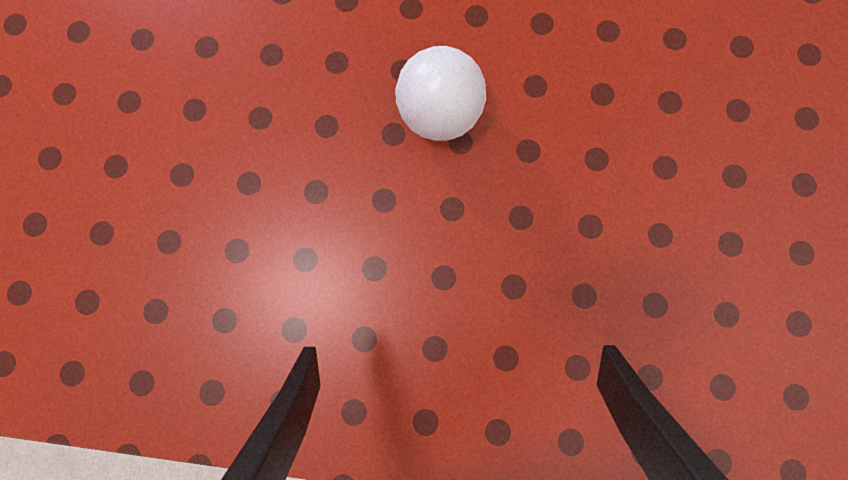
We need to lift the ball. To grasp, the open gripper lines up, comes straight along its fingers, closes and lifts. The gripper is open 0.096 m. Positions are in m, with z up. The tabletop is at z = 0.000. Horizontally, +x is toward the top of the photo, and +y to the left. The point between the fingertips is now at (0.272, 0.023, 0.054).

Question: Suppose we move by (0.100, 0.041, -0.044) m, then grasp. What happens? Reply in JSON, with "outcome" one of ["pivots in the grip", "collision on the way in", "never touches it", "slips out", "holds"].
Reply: {"outcome": "collision on the way in"}

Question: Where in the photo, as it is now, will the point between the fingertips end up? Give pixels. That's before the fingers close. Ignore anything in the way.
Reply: (361, 128)

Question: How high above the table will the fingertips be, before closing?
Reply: 0.011 m

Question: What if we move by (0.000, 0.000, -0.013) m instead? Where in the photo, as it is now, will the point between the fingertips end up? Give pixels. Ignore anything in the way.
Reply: (456, 361)

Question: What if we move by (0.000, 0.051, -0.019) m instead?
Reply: (322, 358)
